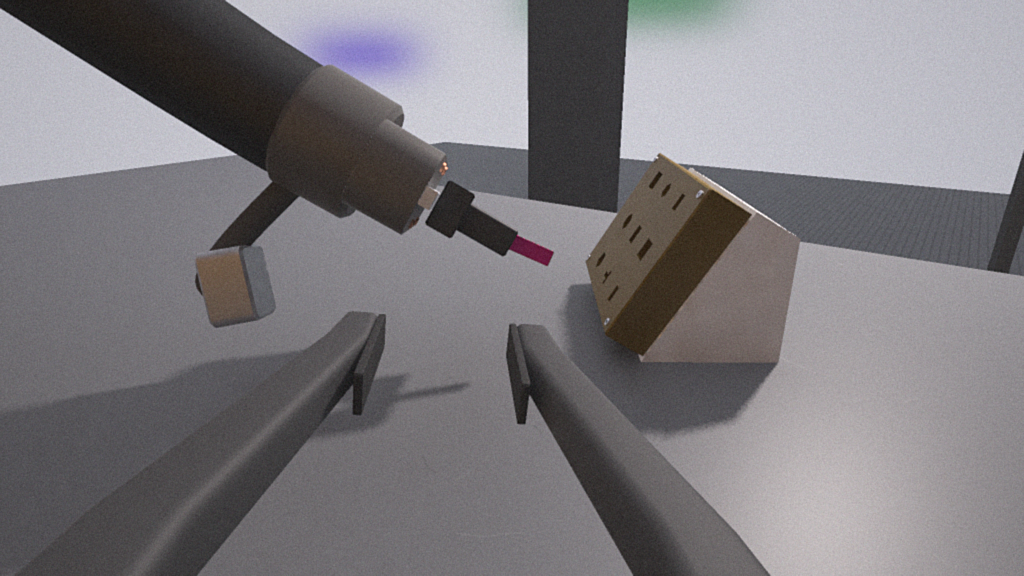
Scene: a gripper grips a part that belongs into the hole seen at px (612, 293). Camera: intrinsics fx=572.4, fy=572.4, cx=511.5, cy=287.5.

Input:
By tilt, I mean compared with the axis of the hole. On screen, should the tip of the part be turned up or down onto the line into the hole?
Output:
down

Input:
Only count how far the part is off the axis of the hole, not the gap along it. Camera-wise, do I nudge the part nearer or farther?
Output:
farther
